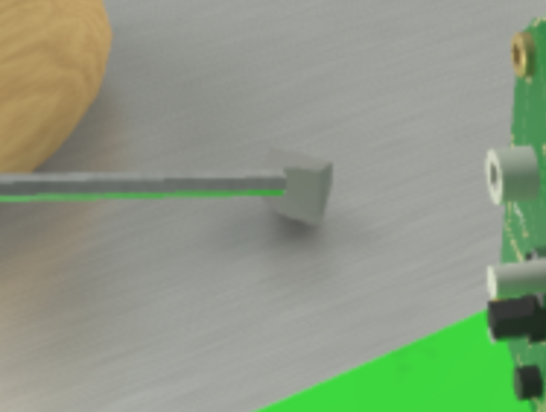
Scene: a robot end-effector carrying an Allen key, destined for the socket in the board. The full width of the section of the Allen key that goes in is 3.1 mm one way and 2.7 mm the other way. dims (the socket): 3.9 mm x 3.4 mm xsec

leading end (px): (284, 182)
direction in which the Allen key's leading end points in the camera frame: [0.97, -0.02, 0.25]
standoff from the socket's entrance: 2.51 cm
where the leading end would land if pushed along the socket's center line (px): (486, 159)
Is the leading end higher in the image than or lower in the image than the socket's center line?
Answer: higher
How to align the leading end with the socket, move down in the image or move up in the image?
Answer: down
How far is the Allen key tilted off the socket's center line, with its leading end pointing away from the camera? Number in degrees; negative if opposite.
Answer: 9.9
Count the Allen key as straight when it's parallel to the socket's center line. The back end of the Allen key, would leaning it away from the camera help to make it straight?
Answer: Yes
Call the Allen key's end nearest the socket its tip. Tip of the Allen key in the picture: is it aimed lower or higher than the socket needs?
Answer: lower
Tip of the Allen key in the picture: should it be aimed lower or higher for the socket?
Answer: higher
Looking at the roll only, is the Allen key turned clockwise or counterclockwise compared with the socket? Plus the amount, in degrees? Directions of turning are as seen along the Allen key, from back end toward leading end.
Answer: Unclear from this view: somewhere between 16.0° clockwise and 36.0° counterclockwise. A closer look or another angle would help.
